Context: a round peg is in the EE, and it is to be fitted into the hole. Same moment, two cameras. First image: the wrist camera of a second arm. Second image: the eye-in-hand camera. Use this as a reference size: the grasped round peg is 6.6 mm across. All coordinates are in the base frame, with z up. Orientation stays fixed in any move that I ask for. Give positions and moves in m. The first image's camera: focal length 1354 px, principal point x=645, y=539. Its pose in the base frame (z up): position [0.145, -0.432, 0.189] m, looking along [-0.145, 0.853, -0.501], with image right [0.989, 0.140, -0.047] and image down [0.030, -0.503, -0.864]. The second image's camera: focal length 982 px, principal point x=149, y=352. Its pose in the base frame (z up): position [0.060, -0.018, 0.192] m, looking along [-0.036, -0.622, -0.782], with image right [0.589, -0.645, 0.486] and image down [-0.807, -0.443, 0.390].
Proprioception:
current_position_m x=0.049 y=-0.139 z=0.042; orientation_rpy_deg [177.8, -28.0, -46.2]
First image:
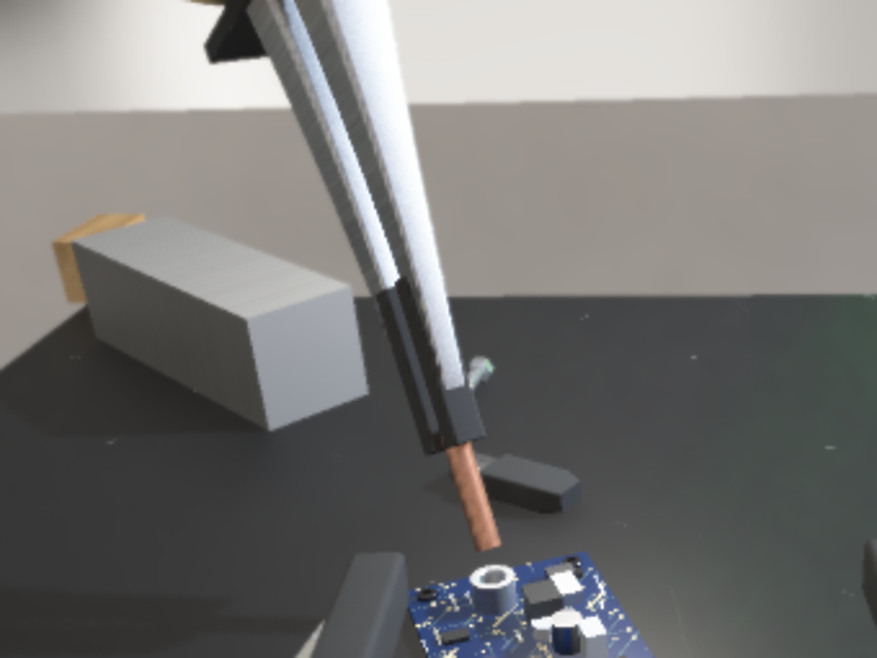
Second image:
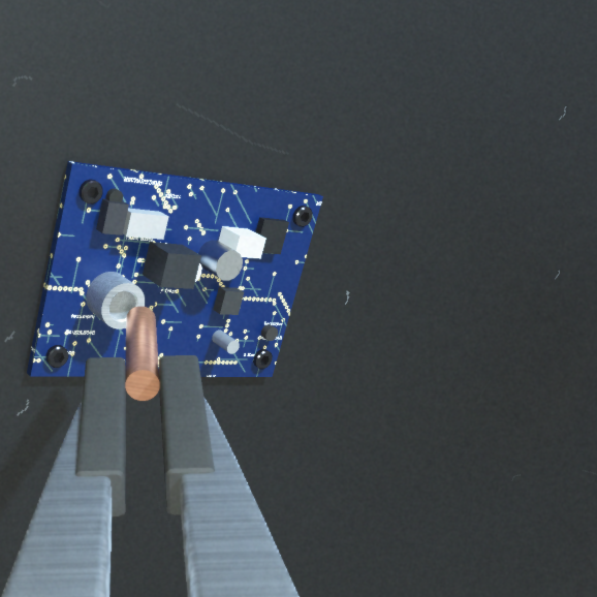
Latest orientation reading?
[177.8, -28.0, -46.2]
